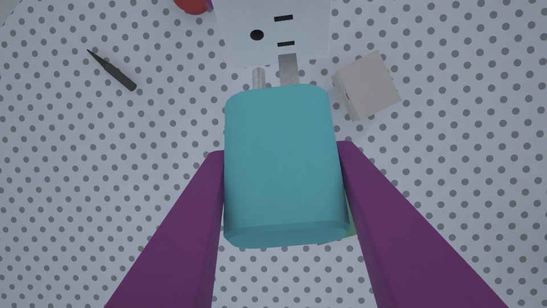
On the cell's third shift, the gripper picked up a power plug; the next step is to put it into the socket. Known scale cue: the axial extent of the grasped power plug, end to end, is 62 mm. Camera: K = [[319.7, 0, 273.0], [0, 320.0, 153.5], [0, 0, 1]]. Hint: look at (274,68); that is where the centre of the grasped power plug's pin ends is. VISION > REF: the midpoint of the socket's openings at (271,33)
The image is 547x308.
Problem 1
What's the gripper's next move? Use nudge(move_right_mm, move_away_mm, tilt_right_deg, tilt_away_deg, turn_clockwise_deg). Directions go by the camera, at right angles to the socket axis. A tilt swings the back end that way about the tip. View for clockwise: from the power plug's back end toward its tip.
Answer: nudge(0.1, -0.2, 0, 0, 0)
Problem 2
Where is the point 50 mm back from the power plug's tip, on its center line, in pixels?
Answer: (284,198)
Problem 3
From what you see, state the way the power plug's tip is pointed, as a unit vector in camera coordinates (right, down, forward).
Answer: [-0.06, -0.89, 0.46]
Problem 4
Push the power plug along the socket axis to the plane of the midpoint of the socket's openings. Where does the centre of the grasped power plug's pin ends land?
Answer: (271,33)
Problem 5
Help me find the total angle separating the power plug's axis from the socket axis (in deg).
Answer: 0 deg
